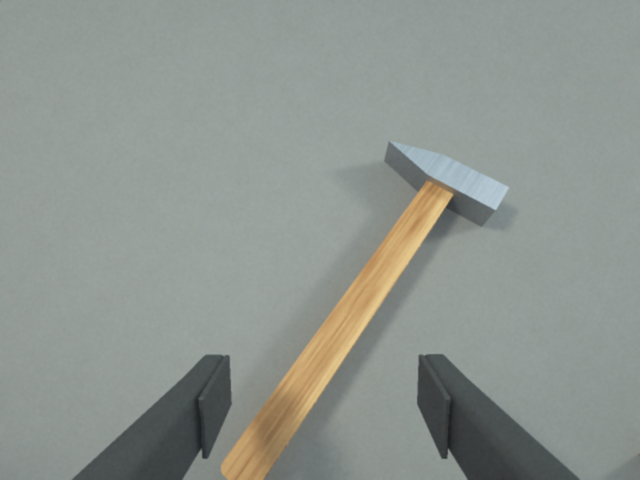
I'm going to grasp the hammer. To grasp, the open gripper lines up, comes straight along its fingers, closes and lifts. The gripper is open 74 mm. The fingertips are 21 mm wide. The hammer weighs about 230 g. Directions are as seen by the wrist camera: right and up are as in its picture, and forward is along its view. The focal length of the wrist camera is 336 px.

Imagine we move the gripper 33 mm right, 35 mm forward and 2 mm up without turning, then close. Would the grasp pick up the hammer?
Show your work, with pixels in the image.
Open fingertips: (314, 347) and (462, 346)
Their height above the table: 14 mm
Way in: a finger hits the hammer at (306, 374).
Answer: No.

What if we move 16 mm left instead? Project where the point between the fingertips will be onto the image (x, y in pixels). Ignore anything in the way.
(284, 379)

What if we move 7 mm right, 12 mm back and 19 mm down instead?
(344, 445)

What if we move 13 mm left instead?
(290, 379)

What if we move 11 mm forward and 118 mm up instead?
(323, 93)
